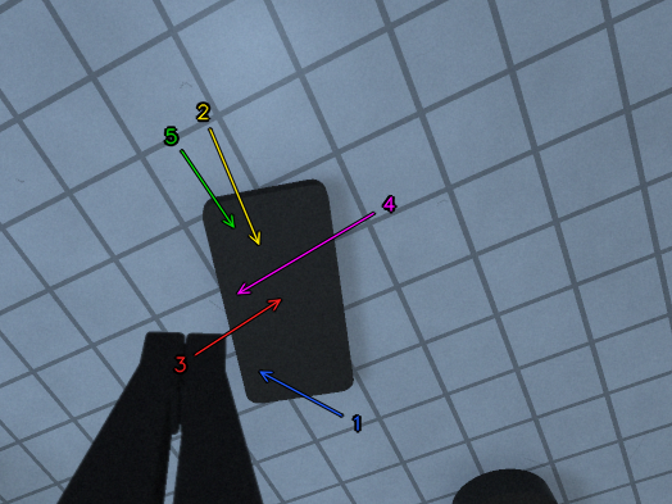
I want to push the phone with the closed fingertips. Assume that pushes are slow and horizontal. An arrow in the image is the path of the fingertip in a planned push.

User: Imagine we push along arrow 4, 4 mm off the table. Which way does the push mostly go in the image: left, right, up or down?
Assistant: left

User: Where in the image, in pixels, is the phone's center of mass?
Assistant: (283, 301)

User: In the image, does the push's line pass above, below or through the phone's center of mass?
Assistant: Above it

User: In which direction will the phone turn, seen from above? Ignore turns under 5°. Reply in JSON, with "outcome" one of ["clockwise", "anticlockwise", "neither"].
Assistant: {"outcome": "anticlockwise"}
